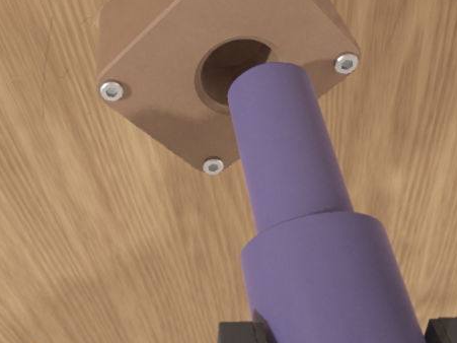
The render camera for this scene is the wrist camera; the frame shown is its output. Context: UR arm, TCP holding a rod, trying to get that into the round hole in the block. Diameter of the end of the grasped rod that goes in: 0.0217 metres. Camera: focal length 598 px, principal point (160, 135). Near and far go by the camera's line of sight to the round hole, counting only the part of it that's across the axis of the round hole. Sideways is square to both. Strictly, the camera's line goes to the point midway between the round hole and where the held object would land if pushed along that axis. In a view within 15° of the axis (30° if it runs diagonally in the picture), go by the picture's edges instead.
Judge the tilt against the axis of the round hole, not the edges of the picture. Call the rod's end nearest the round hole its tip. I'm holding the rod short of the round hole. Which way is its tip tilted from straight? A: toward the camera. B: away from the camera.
A
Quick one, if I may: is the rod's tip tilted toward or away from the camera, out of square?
Toward
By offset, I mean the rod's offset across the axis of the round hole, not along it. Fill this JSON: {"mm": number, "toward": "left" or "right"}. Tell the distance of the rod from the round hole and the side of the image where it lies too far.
{"mm": 6.0, "toward": "right"}
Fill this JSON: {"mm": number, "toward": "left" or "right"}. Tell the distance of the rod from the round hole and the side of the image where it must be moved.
{"mm": 6.0, "toward": "left"}
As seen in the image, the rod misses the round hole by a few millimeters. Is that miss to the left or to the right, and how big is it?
To the right, 6.0 mm
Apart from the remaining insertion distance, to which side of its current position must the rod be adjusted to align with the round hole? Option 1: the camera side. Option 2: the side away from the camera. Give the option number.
2
